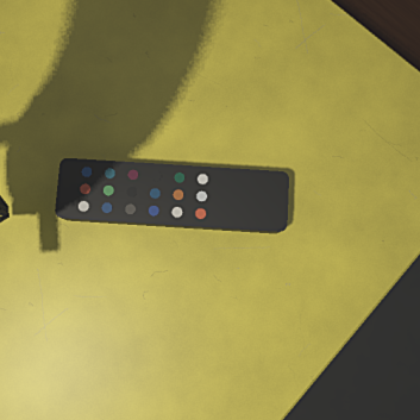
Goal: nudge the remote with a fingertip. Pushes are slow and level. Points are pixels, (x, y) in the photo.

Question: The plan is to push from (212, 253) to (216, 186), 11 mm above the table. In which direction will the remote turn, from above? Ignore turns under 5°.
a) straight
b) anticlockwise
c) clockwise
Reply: b
